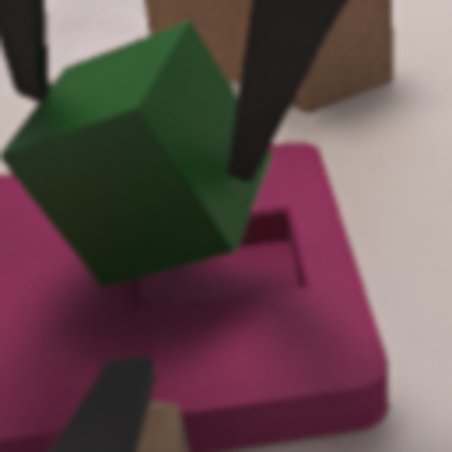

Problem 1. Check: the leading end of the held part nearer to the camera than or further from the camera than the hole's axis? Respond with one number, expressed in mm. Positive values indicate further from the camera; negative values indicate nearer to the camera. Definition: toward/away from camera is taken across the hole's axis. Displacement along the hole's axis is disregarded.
-2.5

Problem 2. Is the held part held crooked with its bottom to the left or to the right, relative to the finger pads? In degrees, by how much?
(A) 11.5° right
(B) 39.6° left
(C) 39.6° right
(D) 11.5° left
C

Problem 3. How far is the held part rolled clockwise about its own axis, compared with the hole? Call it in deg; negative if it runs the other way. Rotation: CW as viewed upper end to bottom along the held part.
21.2
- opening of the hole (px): (218, 253)
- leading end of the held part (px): (190, 219)
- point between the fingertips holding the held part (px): (137, 133)
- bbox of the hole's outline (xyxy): [138, 207, 304, 306]
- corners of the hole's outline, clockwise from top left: (142, 225), (287, 207), (304, 284), (138, 306)
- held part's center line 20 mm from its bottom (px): (144, 152)
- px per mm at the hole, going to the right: 4.2
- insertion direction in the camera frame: [0.04, 0.90, 0.44]
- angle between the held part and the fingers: 39.9°
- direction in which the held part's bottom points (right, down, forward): [0.43, 0.76, 0.49]
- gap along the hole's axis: 11.5 mm
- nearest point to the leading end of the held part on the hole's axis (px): (213, 211)
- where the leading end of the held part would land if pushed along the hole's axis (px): (195, 261)
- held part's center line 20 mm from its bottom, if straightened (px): (179, 140)
